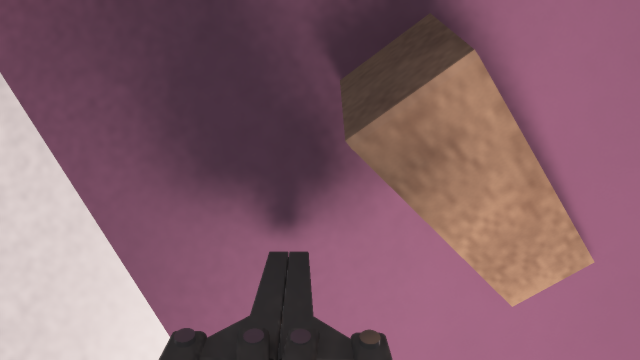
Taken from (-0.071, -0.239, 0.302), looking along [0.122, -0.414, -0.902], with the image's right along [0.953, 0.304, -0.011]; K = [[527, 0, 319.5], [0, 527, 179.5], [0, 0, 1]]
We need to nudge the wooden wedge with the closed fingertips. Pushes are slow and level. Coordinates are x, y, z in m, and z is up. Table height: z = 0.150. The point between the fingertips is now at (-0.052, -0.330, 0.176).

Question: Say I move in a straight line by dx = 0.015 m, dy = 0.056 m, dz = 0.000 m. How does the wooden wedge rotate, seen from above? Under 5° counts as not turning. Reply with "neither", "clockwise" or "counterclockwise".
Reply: clockwise

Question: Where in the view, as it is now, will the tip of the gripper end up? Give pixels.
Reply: (411, 118)

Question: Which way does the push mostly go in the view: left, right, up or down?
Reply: up

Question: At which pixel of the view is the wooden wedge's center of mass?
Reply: (462, 162)

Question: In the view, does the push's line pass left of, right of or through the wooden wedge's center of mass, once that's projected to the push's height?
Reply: Left of it

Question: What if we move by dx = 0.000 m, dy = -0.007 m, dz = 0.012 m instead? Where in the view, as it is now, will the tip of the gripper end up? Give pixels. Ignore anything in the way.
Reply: (279, 322)
